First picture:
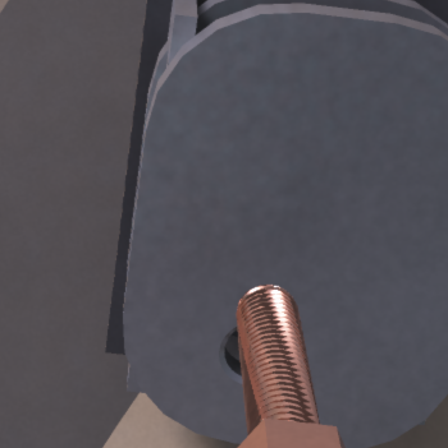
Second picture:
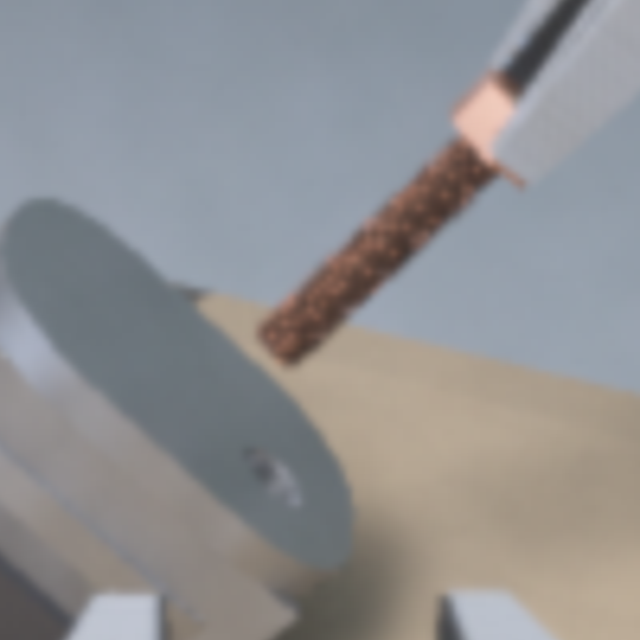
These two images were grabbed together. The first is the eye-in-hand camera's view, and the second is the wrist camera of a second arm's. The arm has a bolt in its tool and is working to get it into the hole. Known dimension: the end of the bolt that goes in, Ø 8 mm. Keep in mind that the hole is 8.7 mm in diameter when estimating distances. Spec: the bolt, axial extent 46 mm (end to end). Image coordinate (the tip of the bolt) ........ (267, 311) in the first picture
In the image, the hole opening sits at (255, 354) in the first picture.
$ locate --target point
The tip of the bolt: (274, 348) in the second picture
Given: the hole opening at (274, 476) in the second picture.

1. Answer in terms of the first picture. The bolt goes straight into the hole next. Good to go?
No. Move the bolt 2.3 mm to the left and 13.0 mm further from the camera. Then guide it straight in.
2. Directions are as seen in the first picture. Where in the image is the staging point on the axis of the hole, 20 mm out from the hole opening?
(263, 426)
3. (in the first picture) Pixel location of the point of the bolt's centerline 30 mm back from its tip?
(284, 432)
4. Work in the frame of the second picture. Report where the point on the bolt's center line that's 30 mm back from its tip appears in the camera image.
(439, 192)
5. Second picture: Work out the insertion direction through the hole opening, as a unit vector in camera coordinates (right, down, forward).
[-0.66, 0.66, 0.35]
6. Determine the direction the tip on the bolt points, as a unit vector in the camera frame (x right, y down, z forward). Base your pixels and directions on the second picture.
[-0.66, 0.66, 0.35]
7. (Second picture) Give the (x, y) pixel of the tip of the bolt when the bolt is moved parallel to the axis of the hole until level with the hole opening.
(202, 415)
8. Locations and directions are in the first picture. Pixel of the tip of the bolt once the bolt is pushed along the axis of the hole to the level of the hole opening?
(260, 268)
